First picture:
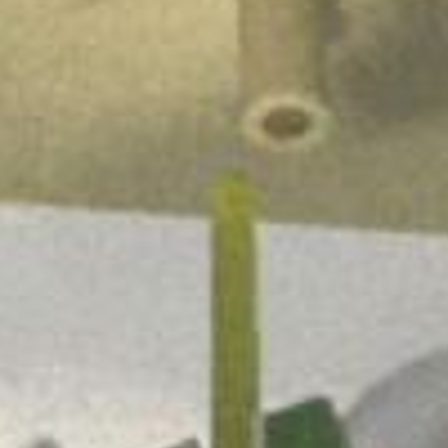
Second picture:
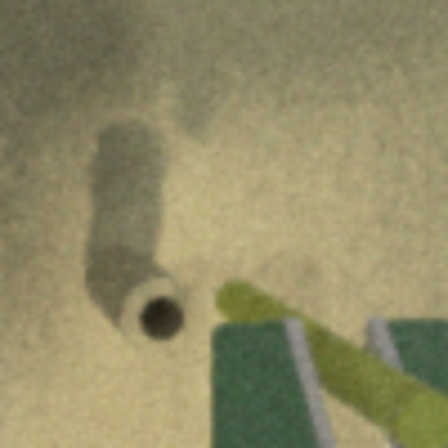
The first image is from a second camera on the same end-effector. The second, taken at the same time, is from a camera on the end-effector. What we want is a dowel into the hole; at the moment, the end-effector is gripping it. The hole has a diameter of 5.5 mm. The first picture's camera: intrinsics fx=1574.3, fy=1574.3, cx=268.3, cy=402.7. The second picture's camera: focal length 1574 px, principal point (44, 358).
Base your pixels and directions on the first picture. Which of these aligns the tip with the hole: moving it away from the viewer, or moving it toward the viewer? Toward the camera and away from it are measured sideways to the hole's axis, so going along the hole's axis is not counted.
Toward
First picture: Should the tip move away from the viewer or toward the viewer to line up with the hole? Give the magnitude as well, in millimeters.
Toward, 5 mm
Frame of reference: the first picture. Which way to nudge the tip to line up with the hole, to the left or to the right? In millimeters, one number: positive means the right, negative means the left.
6
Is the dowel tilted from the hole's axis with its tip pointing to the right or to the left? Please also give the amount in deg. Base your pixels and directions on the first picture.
Right, 1°
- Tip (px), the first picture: (232, 175)
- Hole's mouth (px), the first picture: (286, 123)
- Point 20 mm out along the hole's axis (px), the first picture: (296, 265)
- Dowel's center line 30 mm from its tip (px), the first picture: (235, 397)
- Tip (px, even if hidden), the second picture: (231, 297)
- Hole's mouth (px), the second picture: (161, 318)
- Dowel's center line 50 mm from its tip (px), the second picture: (376, 390)
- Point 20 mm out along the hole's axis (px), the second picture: (196, 350)
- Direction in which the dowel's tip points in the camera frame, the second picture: [-0.13, -0.20, 0.97]
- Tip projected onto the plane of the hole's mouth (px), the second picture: (226, 294)
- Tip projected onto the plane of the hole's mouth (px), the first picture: (231, 157)
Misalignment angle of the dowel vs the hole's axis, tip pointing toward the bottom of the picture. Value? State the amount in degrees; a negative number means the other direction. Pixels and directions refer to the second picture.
0
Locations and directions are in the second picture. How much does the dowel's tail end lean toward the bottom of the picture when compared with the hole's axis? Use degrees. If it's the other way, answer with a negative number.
0
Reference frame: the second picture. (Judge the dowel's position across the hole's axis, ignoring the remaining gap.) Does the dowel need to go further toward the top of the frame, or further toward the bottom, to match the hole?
Further toward the bottom
